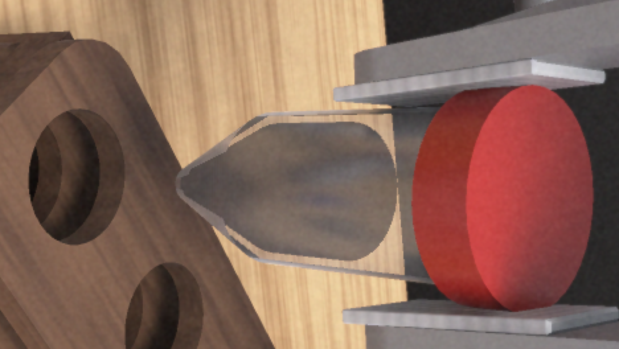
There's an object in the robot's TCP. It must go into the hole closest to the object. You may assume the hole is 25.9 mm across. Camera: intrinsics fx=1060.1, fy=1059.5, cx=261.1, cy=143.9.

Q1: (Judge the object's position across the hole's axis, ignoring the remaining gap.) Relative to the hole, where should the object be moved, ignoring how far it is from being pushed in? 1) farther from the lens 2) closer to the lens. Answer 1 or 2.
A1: 2
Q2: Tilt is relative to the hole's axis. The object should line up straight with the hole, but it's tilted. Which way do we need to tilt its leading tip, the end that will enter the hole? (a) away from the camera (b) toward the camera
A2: b
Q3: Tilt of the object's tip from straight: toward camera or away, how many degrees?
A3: Away, 12°
